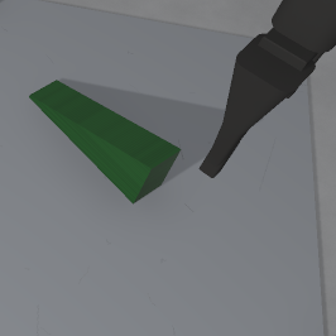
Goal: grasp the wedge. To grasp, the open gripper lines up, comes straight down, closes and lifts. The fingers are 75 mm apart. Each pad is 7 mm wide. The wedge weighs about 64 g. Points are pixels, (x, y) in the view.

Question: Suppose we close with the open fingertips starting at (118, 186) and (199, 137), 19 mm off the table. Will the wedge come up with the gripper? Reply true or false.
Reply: true
